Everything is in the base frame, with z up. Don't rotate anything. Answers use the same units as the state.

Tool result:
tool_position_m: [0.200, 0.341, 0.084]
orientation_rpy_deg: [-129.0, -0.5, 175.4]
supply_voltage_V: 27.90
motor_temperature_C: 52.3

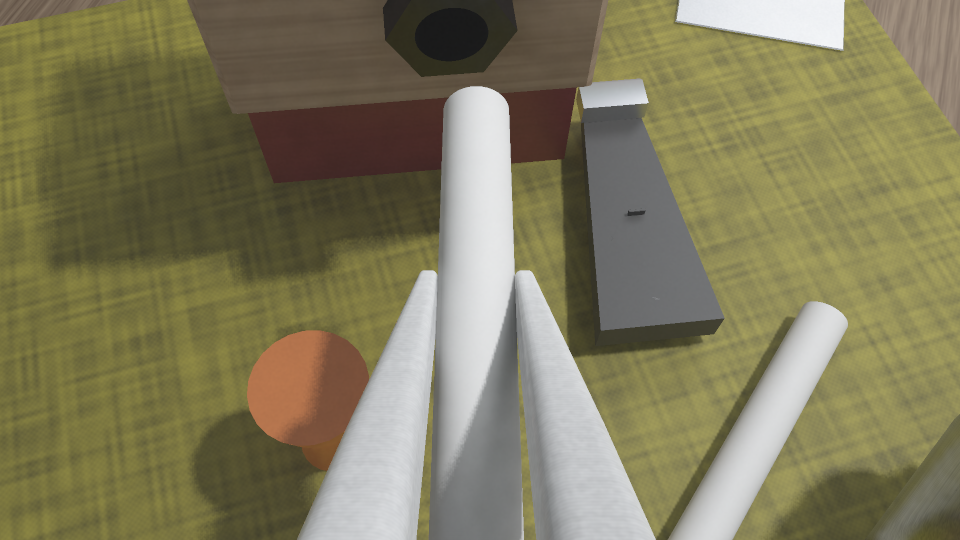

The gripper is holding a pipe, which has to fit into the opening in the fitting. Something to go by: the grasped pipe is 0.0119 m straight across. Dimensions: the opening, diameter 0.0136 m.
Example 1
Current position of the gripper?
[0.200, 0.341, 0.084]
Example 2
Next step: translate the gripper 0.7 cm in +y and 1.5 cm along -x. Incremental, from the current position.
[-0.015, 0.007, 0.000]
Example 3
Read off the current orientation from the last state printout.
[-129.0, -0.5, 175.4]
